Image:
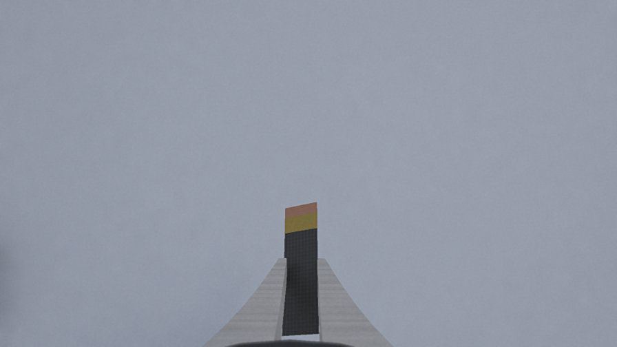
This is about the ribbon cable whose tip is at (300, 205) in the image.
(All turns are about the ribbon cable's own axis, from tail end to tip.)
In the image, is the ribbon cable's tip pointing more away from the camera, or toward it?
away

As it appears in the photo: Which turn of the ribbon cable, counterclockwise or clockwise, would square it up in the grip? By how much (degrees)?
clockwise, 26 degrees
